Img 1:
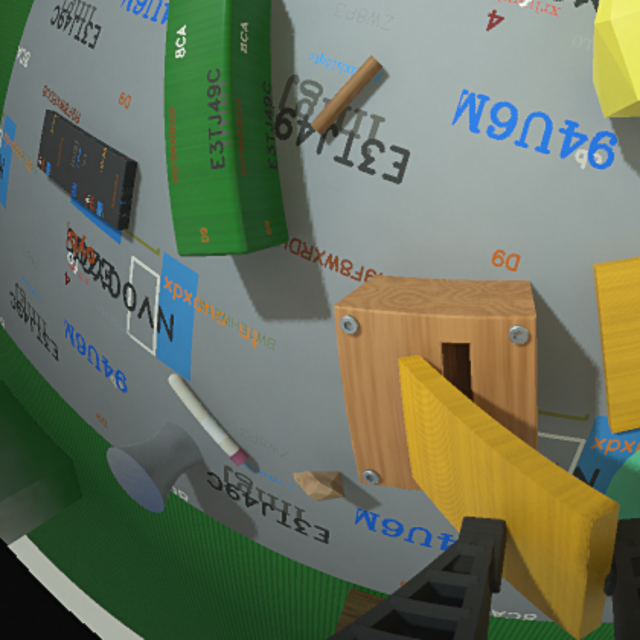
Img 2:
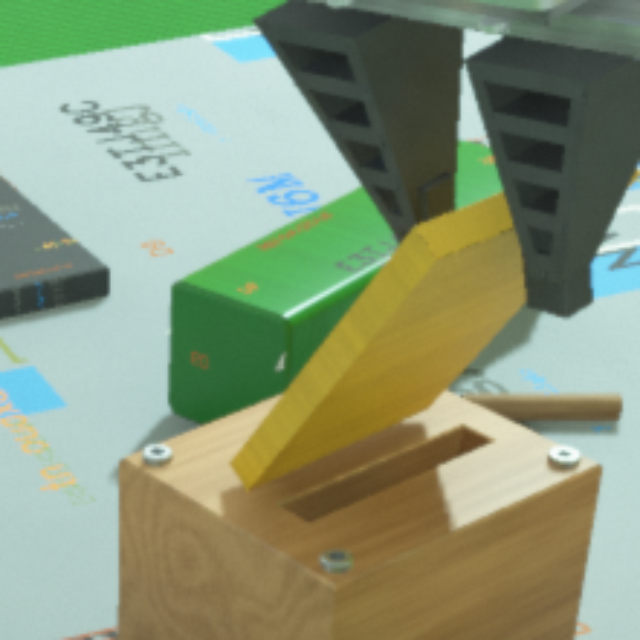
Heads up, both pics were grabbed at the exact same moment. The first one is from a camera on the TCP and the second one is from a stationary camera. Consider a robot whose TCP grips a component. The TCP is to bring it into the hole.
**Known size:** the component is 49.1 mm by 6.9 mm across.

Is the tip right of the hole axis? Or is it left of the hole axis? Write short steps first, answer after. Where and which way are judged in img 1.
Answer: Tip at (414, 420), hole at (459, 412)
Gap along the axis ≈ 2.9 mm
Pushed straight in, it lands at (416, 416)
Its miss has a component of 40.8 px left
Scale that way ≈ 3.16 px/mm
Offset = 40.8 / 3.16 = 12.9 mm
Final answer: Left
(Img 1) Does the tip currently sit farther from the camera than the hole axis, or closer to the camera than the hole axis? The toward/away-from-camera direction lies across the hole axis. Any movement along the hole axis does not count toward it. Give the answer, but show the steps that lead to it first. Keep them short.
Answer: Img 1: tip at (414, 420), hole at (459, 412)
Img 2: tip at (329, 436), hole at (388, 471)
Let g be the gap along the axis, d the offset away from img 1's camera, and s the offset to the right in img 1
s ≈ -12.9 mm
In img 1 it looks 6.3 mm out along the axis: 0.53 g + 0.85 d + 0.07 s = 6.3
In img 2 it looks 6.3 mm out along the axis: 0.87 g - 0.25 d - 0.42 s = 6.3
Solving: g = 2.9 mm, d = 6.7 mm
Final answer: Farther
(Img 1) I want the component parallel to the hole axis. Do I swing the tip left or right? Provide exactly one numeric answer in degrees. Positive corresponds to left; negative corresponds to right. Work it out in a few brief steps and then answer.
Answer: Tip at (414, 420)
50 mm back along its center line: (505, 513)
If it were straight, that would be at (376, 522)
The difference has a component of 124.3 px right
At about 4.47 px/mm, that's 124.3 / 4.47 = 27.8 mm
Its rear end leans asin(27.8 / 50) = 34° that way, so its tip points left
Final answer: -34
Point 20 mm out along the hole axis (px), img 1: (453, 446)
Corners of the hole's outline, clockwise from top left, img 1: (441, 343), (469, 344), (477, 470), (452, 469)
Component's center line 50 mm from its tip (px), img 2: (446, 299)
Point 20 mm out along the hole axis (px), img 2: (397, 382)
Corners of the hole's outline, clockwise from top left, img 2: (279, 503), (462, 425), (494, 440), (309, 521)
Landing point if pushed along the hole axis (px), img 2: (328, 449)
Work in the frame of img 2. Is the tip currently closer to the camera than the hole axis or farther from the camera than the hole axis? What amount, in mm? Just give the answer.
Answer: Farther, 7.9 mm
